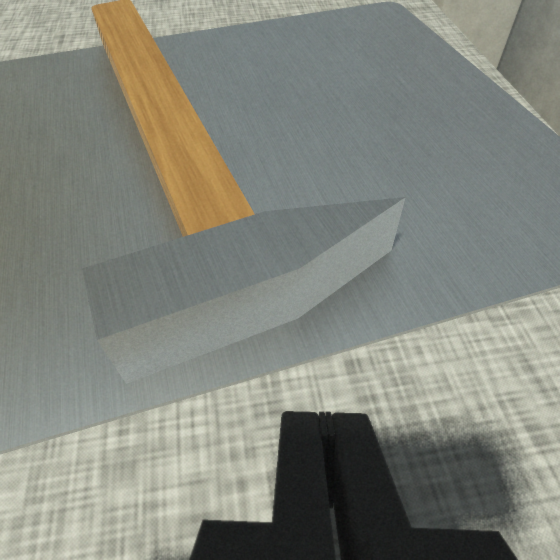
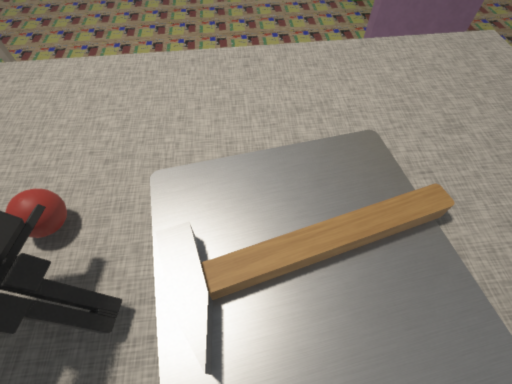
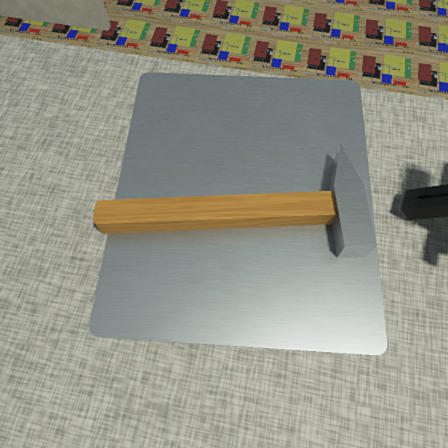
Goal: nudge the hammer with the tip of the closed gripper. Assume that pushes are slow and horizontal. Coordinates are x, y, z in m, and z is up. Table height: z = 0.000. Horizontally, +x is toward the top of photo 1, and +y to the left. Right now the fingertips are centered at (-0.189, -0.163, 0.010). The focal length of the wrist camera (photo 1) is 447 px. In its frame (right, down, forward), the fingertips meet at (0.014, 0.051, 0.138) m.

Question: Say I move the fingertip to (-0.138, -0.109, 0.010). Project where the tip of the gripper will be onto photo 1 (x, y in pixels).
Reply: (173, 308)

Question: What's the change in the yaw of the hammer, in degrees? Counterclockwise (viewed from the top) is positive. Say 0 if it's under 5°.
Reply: -23
